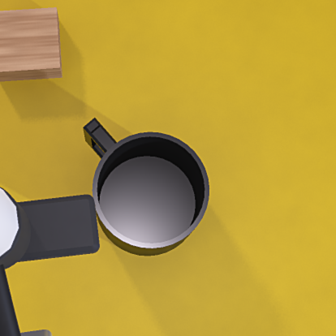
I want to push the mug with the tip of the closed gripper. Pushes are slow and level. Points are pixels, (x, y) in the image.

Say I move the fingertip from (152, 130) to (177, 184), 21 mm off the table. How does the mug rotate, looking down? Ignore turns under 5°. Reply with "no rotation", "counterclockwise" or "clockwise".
clockwise
